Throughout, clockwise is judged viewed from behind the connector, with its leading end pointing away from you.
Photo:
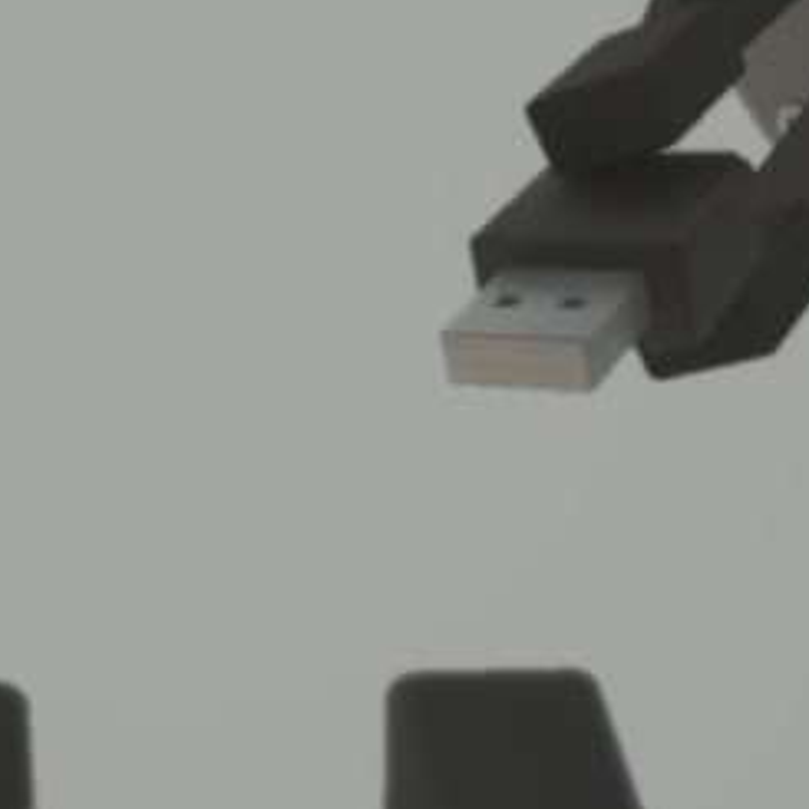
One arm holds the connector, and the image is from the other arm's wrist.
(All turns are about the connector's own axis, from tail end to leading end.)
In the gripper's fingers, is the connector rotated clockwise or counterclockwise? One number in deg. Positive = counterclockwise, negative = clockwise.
16
